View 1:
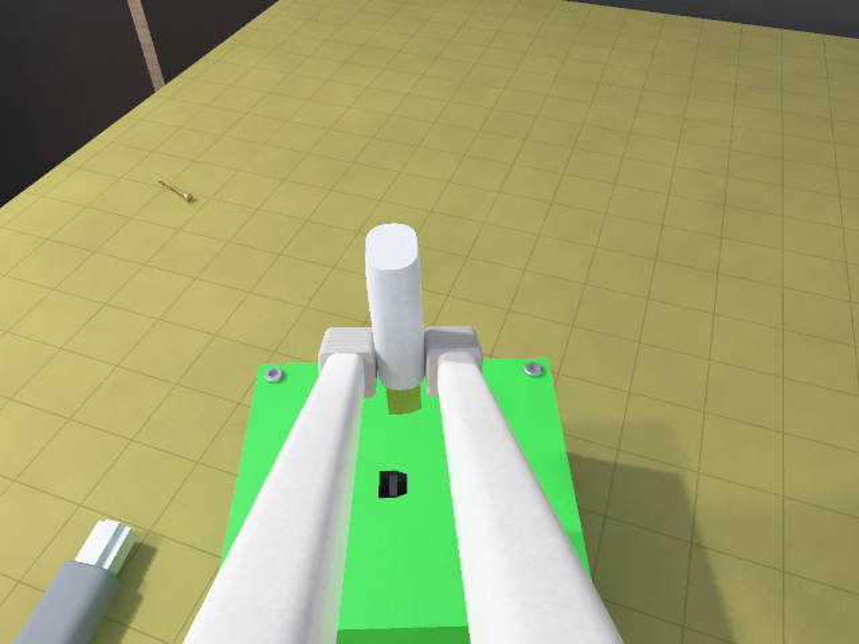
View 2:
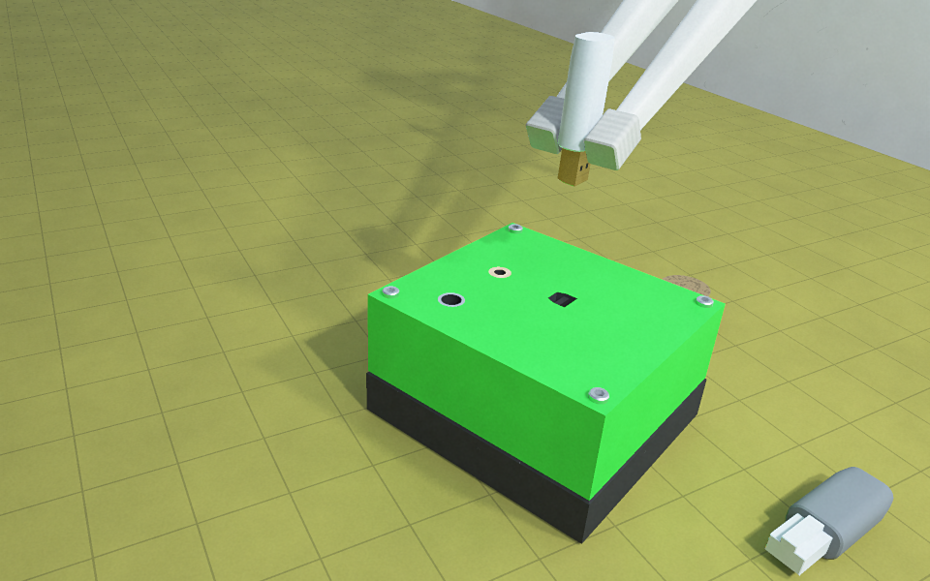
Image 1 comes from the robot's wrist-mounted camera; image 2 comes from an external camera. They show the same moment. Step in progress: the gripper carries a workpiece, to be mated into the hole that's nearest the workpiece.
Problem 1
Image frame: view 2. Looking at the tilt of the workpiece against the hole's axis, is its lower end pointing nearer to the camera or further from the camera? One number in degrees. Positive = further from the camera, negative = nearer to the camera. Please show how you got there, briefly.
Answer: If it were straight, the workpiece would be seen about 69° from end-on
It's seen about 68° from end-on
Its top leans 69 - 68 = 1° nearer to the camera, so its lower end points further from the camera
=> 1

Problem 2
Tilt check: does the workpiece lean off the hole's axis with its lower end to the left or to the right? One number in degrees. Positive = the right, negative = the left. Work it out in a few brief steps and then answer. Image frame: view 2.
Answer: Lower end at (571, 180)
30 mm back along its center line: (586, 87)
If it were straight, that would be at (584, 87)
The difference has a component of 2.5 px to the right
At about 3.34 px/mm, that's 2.5 / 3.34 = 0.7 mm
Its top leans asin(0.7 / 30) = 1° that way, so its lower end points to the left
=> -1

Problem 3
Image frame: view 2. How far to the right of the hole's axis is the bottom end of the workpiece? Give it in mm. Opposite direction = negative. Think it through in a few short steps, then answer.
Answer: Lower end at (571, 180), hole at (561, 298)
Gap along the axis ≈ 41.2 mm
Pushed straight in, it lands at (556, 290)
Its miss has a component of 6.3 px to the left
Scale that way ≈ 2.91 px/mm
Offset = 6.3 / 2.91 = 2.2 mm
=> -2.2

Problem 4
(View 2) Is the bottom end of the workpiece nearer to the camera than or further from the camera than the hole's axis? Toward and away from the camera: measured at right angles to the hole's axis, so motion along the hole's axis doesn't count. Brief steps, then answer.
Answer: View 2: lower end at (571, 180), hole at (561, 298)
View 1: lower end at (405, 400), hole at (393, 484)
Let g be the gap along the axis, d the offset away from view 2's camera, and s the offset to the right in view 2
s ≈ -2.2 mm
In view 2 it looks 38.2 mm out along the axis: 0.87 g + 0.5 d = 38.2
In view 1 it looks 18.1 mm out along the axis: 0.52 g - 0.78 d - 0.36 s = 18.1
Solving: g = 41.0 mm, d = 5.1 mm
=> Further

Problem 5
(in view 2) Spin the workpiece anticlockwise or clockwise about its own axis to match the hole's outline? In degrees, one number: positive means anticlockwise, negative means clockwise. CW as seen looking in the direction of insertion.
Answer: -1

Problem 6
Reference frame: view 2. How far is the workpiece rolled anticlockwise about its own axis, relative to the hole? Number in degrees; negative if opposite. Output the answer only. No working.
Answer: 1
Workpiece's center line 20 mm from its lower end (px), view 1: (399, 340)
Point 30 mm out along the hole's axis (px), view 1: (388, 418)
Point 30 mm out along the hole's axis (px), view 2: (573, 219)
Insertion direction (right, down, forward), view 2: [-0.06, 0.87, 0.49]
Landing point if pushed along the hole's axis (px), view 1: (409, 494)

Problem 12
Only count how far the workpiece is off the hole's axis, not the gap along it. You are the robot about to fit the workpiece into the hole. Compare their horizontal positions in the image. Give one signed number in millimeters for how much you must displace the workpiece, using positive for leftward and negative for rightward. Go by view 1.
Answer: +4.2 mm
